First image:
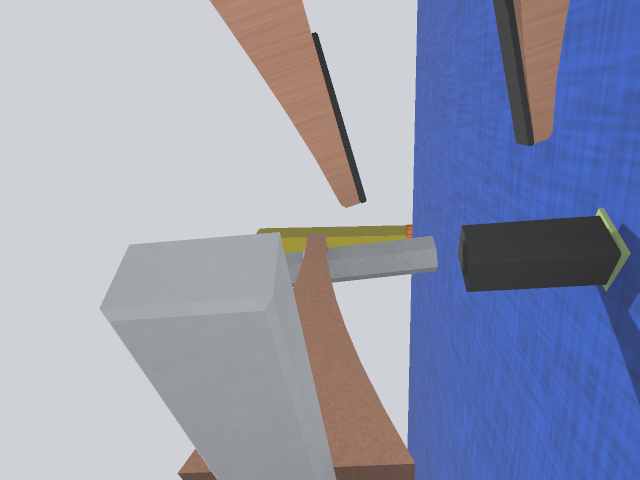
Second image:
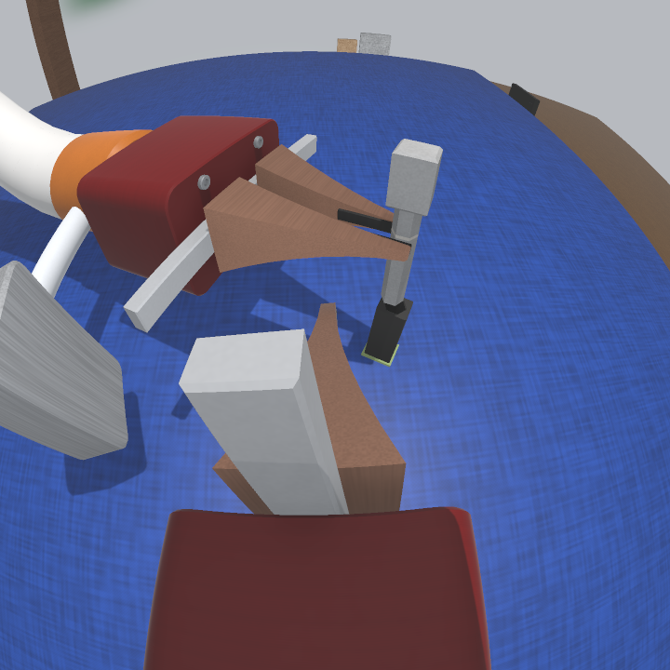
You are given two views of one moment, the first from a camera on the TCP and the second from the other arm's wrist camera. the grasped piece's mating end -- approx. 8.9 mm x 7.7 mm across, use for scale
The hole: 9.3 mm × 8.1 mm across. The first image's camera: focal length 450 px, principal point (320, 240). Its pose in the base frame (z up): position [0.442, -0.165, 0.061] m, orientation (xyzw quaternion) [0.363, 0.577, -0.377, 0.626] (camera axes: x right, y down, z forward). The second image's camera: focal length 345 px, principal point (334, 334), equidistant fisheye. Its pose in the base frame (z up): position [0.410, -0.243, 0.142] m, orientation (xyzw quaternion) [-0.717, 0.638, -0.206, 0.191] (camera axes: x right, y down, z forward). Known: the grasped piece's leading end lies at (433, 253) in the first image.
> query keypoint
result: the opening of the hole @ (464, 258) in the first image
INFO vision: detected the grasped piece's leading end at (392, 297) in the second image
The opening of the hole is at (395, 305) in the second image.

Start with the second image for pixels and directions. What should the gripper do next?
Tilt the grasped piece's tail end 4° right, pivoting on its tip. Twist it 4° clockwise, as seen from its tail end. Shift the grasped piece 2.1 mm right and 4.3 mm to the far side. Then push it straight in.
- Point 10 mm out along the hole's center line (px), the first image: (423, 261)
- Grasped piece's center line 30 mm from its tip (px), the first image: (311, 267)
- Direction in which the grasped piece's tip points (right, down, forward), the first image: [0.99, -0.12, -0.07]
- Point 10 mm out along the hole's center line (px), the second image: (400, 288)
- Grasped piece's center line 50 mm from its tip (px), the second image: (414, 179)
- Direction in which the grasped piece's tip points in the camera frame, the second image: [-0.02, 0.61, 0.79]
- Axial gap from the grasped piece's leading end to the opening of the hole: 7.9 mm
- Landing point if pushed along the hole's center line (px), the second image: (387, 310)
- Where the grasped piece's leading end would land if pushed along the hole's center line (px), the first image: (467, 251)

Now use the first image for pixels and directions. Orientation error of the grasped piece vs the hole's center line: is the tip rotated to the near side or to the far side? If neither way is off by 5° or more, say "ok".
ok
